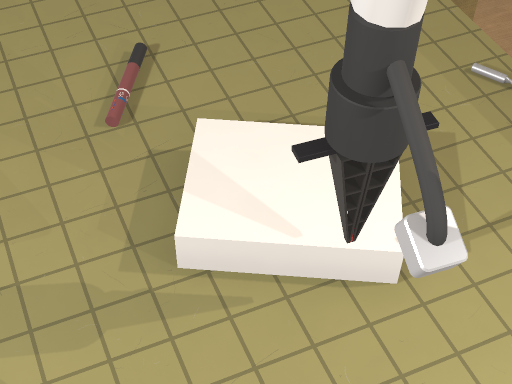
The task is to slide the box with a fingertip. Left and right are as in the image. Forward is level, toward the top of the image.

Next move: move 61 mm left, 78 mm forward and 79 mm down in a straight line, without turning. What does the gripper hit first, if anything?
The box
